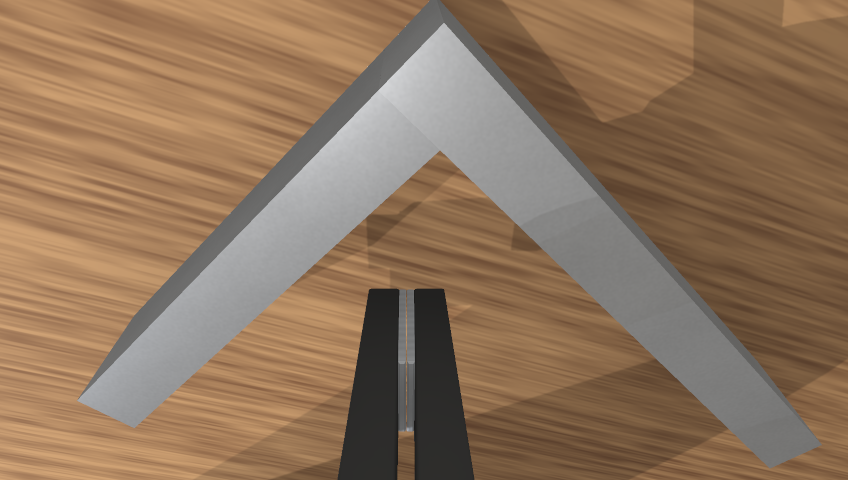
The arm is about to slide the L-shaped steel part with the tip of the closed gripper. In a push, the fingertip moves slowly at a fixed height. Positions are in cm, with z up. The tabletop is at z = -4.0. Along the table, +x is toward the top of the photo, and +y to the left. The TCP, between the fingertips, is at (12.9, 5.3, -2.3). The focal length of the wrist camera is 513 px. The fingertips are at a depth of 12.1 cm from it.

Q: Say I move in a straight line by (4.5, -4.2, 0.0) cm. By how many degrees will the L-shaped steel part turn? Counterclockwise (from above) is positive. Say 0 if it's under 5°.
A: 0

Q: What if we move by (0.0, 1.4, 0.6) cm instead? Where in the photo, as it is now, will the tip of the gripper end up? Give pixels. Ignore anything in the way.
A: (345, 342)

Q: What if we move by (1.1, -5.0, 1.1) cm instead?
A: (644, 314)

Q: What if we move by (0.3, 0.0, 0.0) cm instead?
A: (406, 314)
